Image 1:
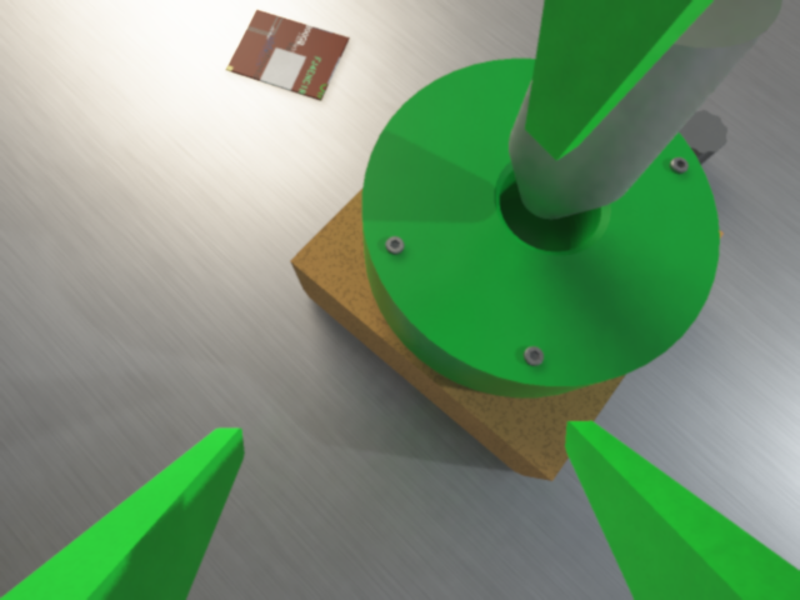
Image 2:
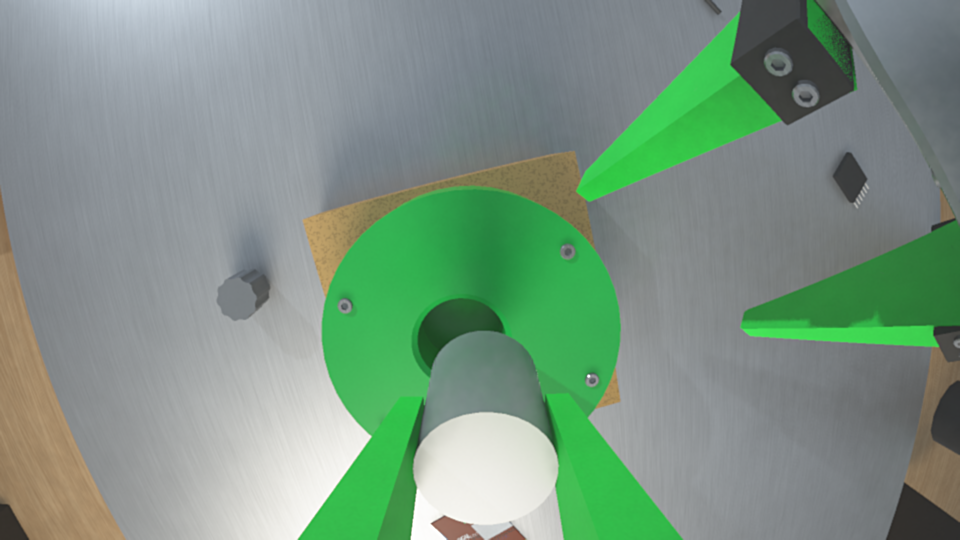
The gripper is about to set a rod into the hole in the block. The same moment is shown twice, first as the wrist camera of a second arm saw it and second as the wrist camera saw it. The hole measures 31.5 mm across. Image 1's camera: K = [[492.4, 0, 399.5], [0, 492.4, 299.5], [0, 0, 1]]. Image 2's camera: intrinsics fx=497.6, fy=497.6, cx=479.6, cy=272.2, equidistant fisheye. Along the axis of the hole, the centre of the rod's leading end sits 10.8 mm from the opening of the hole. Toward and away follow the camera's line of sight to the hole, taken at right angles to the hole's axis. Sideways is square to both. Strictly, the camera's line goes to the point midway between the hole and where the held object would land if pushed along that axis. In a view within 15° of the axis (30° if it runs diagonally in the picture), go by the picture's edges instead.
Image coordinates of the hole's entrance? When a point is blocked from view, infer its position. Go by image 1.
(552, 200)

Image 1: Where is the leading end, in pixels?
(547, 195)

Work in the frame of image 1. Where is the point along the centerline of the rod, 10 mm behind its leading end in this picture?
(560, 173)

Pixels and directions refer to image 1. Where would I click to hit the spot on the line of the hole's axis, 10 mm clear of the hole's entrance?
(564, 183)

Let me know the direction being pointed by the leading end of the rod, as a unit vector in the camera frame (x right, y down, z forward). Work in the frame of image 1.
[-0.05, 0.35, 0.94]

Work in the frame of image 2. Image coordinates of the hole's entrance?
(461, 343)

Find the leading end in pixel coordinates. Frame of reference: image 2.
(483, 353)

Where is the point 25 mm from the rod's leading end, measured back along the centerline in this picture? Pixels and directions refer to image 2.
(484, 389)

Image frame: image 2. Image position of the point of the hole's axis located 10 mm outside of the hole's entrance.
(462, 353)

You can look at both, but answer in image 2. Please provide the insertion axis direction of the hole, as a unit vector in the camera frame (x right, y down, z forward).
[-0.04, -0.21, 0.98]

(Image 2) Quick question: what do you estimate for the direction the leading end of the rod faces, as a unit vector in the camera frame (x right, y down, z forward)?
[0.00, -0.26, 0.97]

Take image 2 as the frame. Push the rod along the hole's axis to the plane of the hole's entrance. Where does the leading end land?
(481, 342)

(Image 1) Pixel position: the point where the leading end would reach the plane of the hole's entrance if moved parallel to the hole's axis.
(535, 212)

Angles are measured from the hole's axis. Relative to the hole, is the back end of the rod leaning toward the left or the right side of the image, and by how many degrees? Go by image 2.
Toward the left side, 2 degrees

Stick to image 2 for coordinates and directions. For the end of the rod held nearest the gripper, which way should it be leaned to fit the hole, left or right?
right

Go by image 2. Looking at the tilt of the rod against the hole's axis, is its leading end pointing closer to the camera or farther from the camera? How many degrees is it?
3° closer

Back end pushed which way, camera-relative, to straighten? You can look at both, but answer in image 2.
Toward the camera.

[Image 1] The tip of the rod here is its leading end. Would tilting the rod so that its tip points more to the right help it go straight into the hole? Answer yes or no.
no

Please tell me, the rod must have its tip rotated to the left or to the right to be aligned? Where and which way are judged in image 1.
To the left.
